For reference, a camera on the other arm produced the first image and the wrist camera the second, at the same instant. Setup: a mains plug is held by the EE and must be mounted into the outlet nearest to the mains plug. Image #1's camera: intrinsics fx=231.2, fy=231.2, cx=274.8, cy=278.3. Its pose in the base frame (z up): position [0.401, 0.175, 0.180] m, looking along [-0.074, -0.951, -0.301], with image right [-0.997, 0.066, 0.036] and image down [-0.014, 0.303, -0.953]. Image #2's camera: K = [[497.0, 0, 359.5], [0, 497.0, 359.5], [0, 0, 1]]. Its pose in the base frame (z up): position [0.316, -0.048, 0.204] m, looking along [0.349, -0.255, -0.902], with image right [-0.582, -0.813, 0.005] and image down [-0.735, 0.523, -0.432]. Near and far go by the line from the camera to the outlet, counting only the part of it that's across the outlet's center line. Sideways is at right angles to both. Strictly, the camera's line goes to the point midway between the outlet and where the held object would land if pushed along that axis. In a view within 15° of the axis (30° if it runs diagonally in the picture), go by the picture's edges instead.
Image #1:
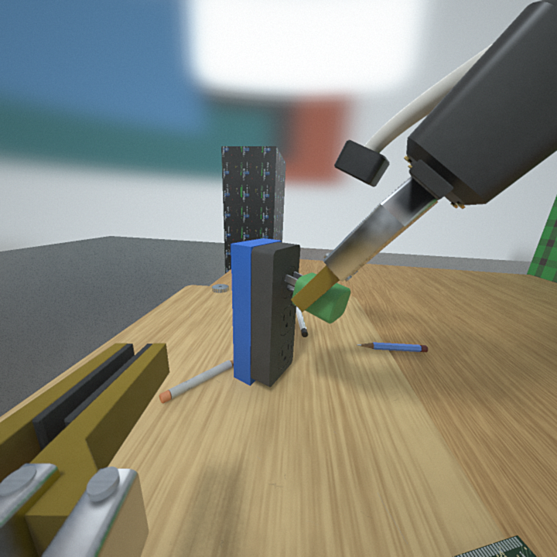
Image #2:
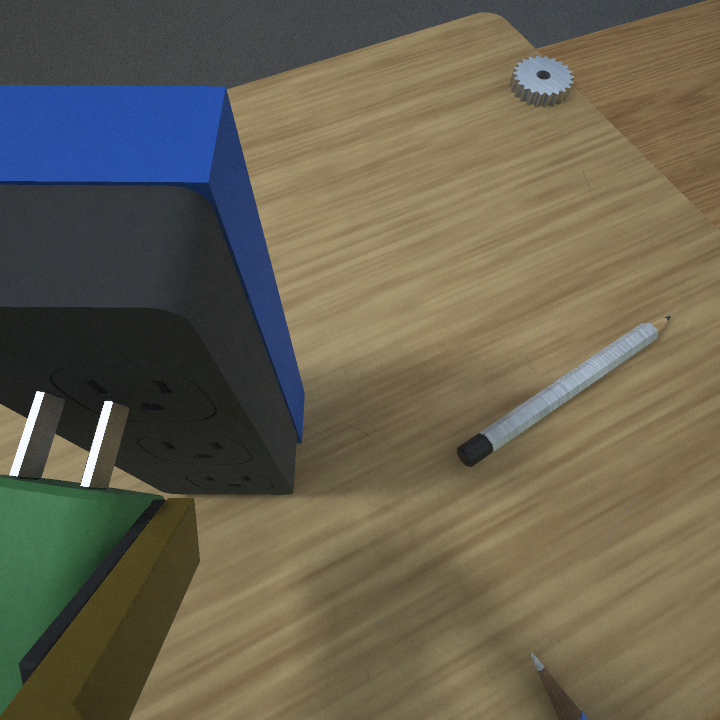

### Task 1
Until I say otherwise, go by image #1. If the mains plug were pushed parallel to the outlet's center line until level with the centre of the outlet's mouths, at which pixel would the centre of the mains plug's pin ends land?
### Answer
x=286, y=280

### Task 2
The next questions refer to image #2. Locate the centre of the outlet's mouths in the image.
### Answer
x=139, y=398

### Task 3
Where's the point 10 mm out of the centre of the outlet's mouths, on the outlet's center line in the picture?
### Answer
x=129, y=446

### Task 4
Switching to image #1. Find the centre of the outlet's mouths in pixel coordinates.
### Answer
x=289, y=282

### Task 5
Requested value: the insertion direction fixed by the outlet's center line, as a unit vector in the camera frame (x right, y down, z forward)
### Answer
[-0.85, -0.19, 0.50]

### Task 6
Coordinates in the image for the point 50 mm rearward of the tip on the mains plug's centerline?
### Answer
x=336, y=304

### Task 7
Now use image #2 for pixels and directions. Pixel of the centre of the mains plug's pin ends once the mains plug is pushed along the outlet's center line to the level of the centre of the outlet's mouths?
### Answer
x=102, y=391

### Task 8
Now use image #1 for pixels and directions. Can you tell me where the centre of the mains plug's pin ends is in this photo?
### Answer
x=288, y=281

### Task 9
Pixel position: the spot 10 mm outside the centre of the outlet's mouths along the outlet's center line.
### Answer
x=298, y=284

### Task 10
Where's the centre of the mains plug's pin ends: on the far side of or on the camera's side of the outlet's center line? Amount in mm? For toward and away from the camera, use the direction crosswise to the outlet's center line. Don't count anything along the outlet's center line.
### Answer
camera's side, 7 mm

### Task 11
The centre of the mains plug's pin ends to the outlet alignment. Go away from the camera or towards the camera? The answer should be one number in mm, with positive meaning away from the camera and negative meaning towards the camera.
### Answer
7

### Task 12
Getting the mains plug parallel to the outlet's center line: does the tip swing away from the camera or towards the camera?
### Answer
towards

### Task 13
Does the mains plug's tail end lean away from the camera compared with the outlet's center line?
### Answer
no

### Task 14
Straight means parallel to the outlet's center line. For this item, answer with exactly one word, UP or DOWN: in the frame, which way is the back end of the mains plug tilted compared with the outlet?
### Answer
DOWN

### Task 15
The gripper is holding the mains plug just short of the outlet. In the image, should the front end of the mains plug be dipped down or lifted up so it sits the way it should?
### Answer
down

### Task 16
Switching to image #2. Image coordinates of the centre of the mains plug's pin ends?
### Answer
x=99, y=403

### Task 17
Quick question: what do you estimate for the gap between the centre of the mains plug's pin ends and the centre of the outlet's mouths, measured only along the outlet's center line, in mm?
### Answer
2 mm

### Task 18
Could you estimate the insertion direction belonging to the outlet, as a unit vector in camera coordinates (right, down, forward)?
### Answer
[0.00, -0.90, 0.43]

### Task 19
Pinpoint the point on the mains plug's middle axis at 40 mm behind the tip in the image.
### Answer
x=33, y=631

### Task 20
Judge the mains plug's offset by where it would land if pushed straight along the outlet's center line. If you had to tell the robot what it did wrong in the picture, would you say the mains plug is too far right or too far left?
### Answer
I'd say it's too far left.

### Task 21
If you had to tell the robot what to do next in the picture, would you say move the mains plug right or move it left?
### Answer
I'd say move it right.
